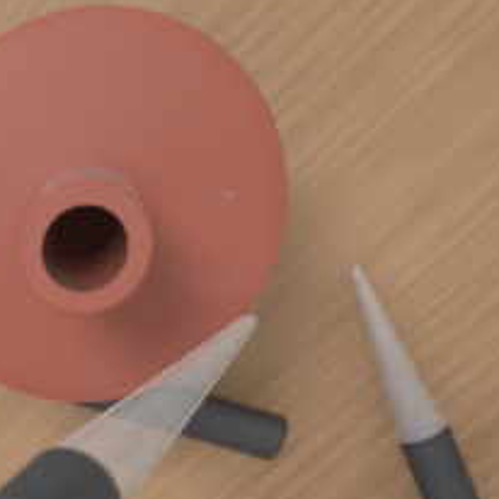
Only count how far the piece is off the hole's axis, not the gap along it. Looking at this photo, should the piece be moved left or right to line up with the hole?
It should be moved left.

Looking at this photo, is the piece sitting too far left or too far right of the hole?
It's sitting too far right.

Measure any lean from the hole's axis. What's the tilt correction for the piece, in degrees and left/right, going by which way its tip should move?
28° left

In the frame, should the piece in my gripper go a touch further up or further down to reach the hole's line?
up

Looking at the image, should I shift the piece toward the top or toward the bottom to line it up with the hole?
Shift it toward the top of the image.

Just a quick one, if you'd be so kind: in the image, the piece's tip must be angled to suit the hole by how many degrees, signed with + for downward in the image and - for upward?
+17°
